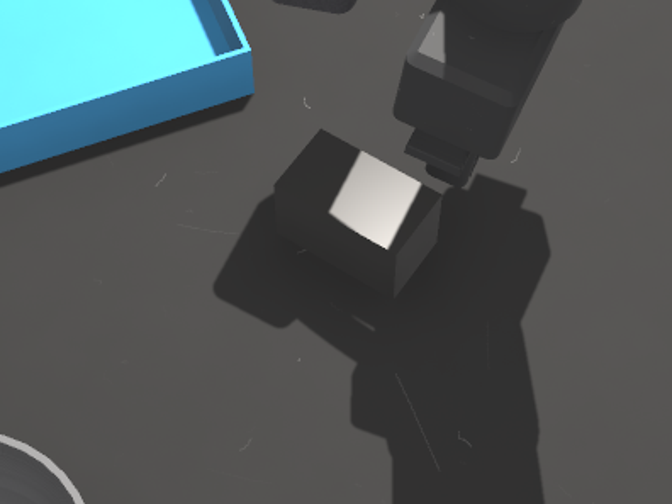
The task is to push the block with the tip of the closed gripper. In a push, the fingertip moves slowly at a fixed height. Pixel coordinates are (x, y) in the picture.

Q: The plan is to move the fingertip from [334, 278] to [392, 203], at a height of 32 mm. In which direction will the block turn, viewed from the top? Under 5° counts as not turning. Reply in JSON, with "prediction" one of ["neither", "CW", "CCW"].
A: {"prediction": "CCW"}
